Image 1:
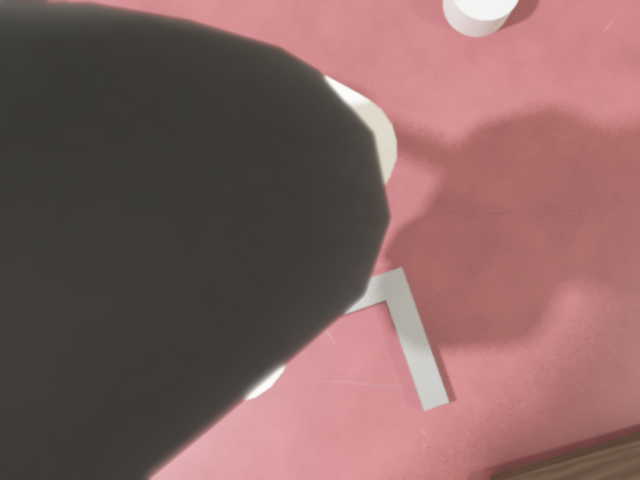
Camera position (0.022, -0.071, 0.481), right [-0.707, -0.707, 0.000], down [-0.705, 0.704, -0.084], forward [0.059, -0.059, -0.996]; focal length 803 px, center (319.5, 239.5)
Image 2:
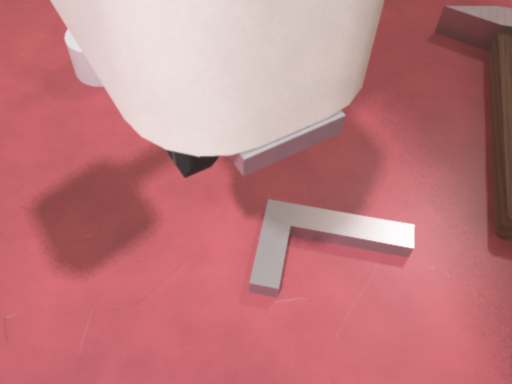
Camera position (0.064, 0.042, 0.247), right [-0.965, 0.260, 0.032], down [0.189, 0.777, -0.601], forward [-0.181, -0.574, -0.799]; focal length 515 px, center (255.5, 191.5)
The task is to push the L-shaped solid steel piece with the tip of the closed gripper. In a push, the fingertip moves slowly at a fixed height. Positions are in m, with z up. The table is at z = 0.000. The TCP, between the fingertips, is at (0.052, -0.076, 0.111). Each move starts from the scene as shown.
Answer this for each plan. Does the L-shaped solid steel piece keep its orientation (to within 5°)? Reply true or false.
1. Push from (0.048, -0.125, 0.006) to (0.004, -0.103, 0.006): true
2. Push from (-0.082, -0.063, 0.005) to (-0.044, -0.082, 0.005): true
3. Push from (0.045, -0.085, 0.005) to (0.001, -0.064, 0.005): false
